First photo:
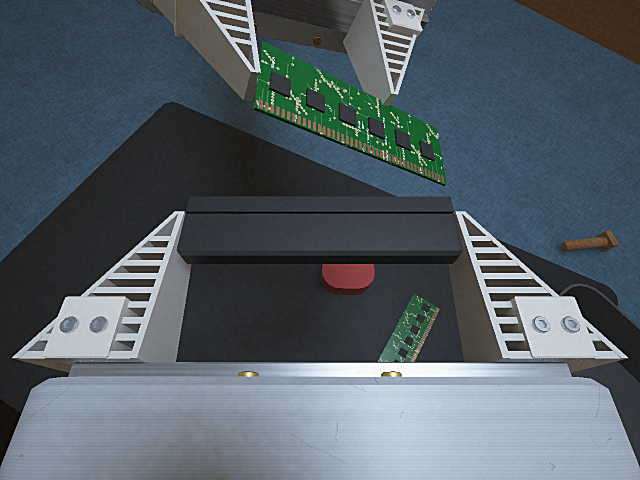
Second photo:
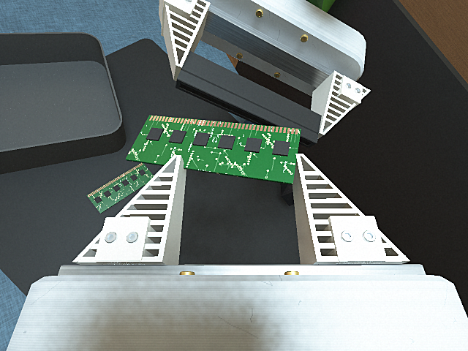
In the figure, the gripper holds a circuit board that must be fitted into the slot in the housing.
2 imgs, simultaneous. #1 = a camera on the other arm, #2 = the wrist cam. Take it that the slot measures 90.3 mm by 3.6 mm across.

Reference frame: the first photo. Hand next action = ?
Swing the circuit board's back end 6° away from the camera, pivoting on its leading end. Turn it 29° clockwise, as seen from its back end. Move the circuit board 17.5 mm left and 6.9 mm away from the camera. Then push it straight in.

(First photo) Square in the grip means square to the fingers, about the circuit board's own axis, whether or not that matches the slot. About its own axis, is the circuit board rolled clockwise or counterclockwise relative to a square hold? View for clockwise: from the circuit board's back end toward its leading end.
counterclockwise
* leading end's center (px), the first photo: (364,152)
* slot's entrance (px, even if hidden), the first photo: (320,202)
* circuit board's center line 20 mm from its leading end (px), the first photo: (362,113)
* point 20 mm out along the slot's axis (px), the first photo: (320,163)
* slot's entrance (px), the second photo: (248,116)
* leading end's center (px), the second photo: (219,122)
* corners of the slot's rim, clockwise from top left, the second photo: (181,83), (310,143), (307,145), (180,87)
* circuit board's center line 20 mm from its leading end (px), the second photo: (209,151)
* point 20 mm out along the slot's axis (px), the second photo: (240,143)
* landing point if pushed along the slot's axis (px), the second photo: (228,97)
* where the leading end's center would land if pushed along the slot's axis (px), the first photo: (367,188)

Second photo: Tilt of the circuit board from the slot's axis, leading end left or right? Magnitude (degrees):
0°

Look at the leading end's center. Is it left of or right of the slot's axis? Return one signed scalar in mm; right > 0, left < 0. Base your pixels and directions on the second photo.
-15.4

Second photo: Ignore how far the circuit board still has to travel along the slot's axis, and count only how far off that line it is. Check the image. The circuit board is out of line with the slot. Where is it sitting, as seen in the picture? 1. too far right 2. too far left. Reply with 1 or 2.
2
